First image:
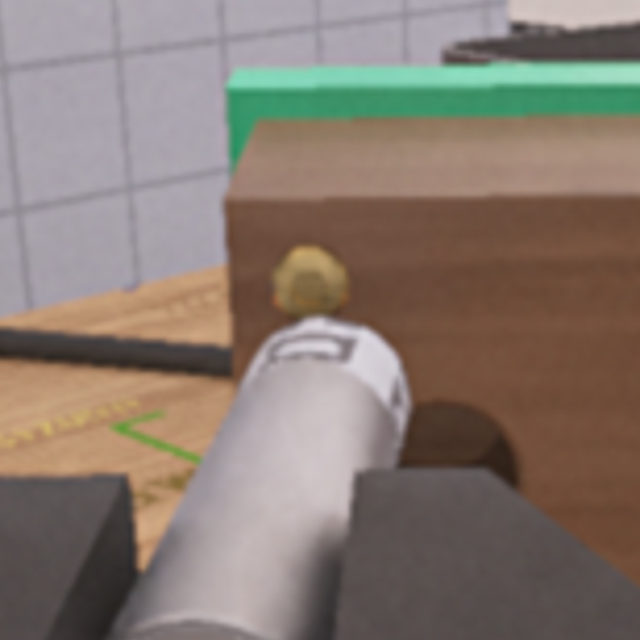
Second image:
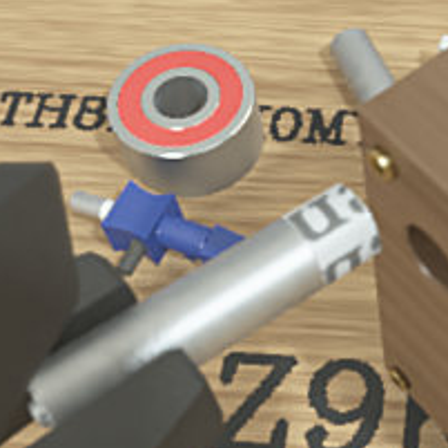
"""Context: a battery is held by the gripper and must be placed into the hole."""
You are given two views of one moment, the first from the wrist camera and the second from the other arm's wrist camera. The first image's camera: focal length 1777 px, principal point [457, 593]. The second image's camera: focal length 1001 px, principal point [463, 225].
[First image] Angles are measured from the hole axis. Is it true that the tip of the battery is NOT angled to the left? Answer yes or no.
yes
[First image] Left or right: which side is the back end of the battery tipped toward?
Left
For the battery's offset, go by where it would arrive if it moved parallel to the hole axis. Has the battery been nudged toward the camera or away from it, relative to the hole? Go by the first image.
Toward it
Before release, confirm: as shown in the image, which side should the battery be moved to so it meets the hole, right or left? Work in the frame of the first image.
Right
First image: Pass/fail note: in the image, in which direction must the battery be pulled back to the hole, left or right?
Right
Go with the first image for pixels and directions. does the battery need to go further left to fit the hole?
no
